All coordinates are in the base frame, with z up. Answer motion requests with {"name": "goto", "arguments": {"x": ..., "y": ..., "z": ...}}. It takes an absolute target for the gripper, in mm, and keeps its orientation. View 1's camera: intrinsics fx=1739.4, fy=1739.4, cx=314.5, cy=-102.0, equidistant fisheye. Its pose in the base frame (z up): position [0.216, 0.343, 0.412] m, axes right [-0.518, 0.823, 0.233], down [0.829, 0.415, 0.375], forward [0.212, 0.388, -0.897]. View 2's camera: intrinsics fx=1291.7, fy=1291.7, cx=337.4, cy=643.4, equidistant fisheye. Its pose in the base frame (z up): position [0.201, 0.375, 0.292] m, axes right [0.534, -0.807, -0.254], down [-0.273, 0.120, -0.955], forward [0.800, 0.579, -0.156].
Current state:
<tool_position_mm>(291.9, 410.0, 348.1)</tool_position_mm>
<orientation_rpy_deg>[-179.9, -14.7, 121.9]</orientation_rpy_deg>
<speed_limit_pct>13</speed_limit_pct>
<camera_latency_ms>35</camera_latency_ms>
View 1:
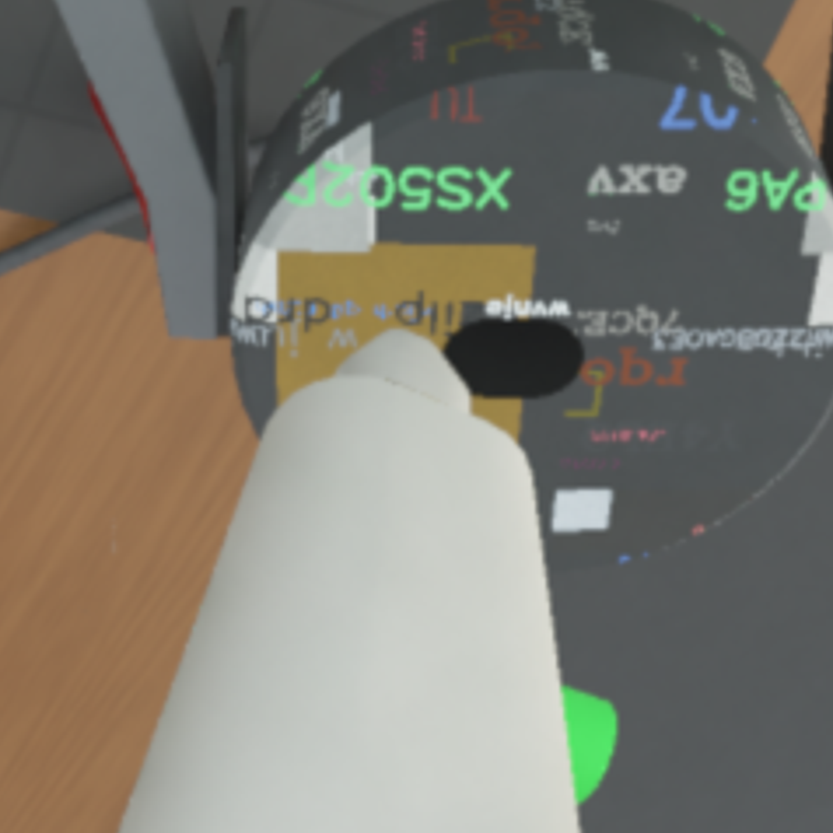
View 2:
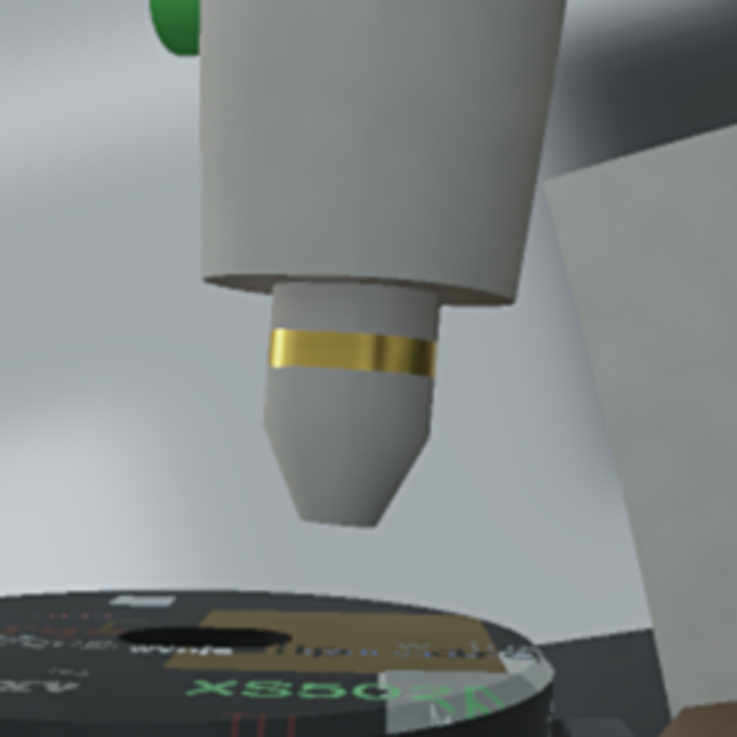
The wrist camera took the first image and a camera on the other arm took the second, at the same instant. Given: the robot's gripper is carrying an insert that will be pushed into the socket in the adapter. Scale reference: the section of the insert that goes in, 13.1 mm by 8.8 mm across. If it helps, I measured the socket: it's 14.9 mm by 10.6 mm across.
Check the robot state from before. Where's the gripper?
(291.9, 410.0, 348.1)

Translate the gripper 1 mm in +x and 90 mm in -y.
{"name": "goto", "arguments": {"x": 292.9, "y": 320.0, "z": 348.1}}

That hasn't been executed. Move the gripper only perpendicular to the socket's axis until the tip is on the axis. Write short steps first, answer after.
Now at (291.9, 410.0, 348.1)
Move by (2.0, 14.0, 3.0)
x: 291.9 + 2.0 = 293.9
y: 410.0 + 14.0 = 424.0
z: 348.1 + 3.0 = 351.1
Final answer: {"name": "goto", "arguments": {"x": 293.9, "y": 424.0, "z": 351.1}}
